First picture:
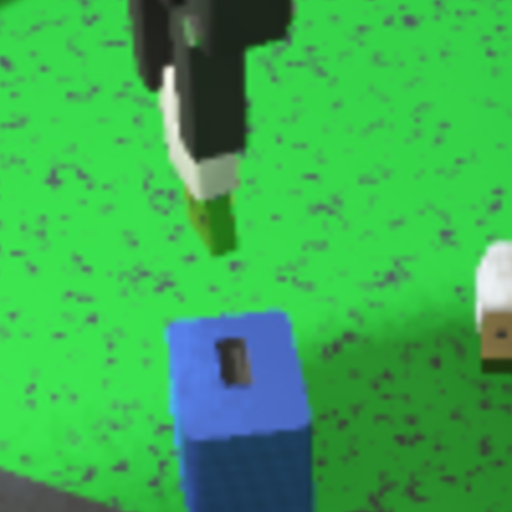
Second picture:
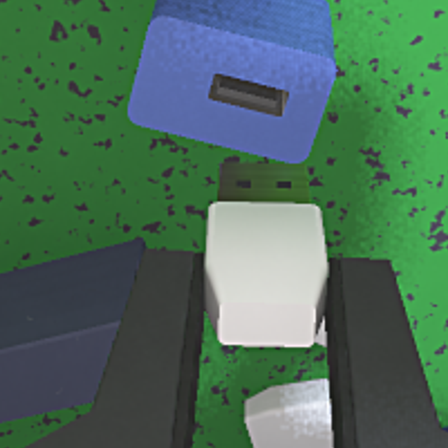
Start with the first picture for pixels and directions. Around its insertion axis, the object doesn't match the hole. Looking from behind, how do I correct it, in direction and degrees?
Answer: Clockwise by 14°
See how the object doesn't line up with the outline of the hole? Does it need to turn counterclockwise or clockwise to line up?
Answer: clockwise
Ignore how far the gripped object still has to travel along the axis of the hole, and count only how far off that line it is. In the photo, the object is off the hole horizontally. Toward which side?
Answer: The left side
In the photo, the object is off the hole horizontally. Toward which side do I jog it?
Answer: The right side
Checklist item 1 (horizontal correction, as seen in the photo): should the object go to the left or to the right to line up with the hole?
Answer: Right
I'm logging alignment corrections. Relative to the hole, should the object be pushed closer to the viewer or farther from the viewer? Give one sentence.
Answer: It should be pushed closer to the viewer.
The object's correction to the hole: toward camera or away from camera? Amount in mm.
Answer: Toward camera, 2 mm.
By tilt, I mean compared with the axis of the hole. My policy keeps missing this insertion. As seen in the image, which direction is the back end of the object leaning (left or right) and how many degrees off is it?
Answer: Left, 4 degrees
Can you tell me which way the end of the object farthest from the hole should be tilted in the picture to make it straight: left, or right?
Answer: Right
